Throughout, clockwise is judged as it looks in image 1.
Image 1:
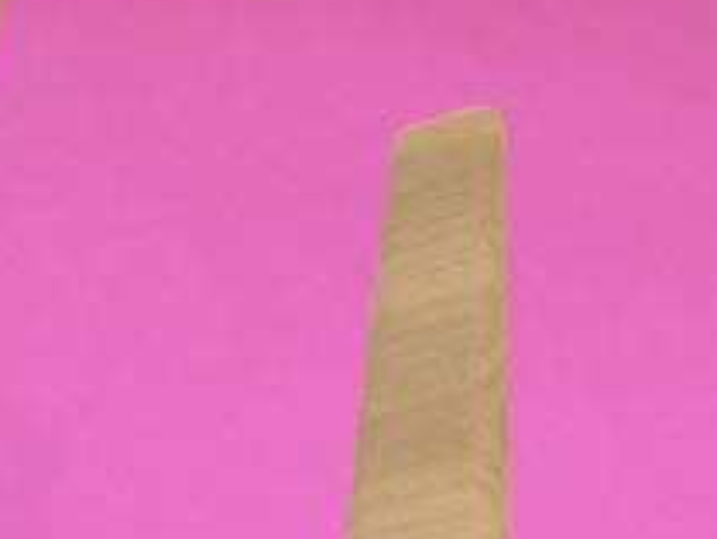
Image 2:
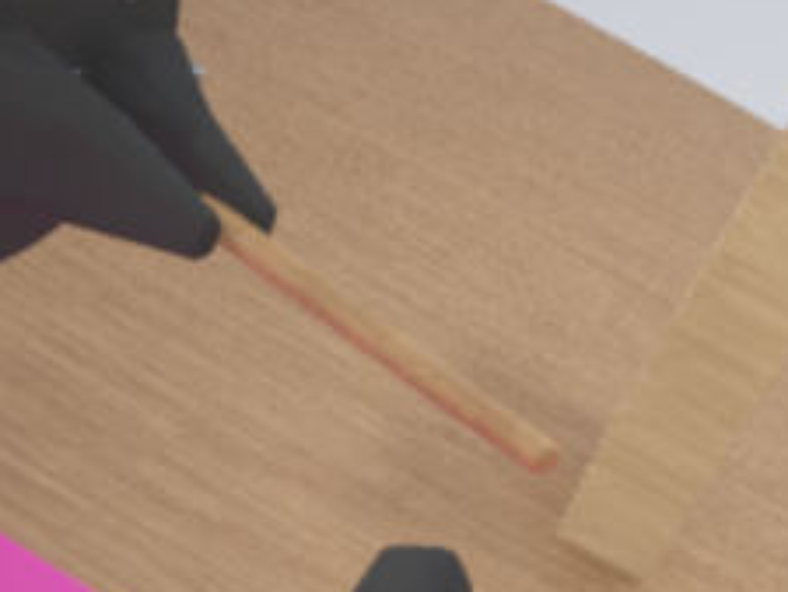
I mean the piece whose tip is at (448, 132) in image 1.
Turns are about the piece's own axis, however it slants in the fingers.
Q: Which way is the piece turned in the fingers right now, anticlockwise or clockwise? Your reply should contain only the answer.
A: Anticlockwise
